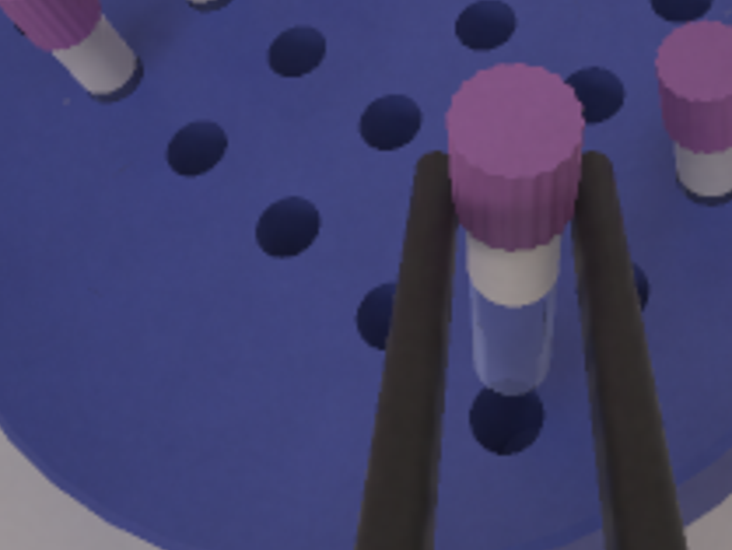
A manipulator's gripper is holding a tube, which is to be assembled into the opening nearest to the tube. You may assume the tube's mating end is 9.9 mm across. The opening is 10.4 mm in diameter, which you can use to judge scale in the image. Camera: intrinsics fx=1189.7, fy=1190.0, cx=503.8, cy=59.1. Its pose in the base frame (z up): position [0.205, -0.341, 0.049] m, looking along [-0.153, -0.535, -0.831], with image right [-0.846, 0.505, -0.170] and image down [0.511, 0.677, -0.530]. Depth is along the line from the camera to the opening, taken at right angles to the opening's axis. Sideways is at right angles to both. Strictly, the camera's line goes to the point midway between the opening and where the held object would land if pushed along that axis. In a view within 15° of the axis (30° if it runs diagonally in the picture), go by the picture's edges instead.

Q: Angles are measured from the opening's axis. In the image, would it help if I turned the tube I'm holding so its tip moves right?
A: Yes
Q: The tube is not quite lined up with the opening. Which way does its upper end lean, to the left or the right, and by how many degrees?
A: To the right, 10.0°
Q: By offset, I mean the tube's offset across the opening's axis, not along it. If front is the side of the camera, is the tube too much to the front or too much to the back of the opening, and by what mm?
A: Too much to the back, 1 mm.
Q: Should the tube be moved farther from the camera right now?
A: No
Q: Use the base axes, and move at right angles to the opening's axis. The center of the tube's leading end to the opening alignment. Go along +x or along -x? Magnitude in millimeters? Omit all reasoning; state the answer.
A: +x, 4 mm
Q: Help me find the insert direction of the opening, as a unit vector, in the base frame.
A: [0.00, 0.00, -1.00]
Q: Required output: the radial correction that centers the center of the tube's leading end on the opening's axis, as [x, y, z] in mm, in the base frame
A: [4.2, 0.9, 0.0]
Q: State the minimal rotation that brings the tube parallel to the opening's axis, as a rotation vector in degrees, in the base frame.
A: [2, 10, 0]
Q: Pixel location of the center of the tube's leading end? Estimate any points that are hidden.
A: (512, 360)
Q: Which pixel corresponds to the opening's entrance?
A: (506, 416)
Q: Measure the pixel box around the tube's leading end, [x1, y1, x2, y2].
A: [477, 328, 546, 394]
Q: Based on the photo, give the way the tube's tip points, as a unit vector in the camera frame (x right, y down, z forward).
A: [0.00, 0.58, 0.81]
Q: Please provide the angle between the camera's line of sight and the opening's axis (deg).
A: 18.5°
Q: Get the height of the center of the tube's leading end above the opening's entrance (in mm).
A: 14 mm
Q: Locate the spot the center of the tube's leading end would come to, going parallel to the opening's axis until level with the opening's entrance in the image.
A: (529, 393)
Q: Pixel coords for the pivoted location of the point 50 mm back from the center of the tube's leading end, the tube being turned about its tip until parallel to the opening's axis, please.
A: (424, 189)
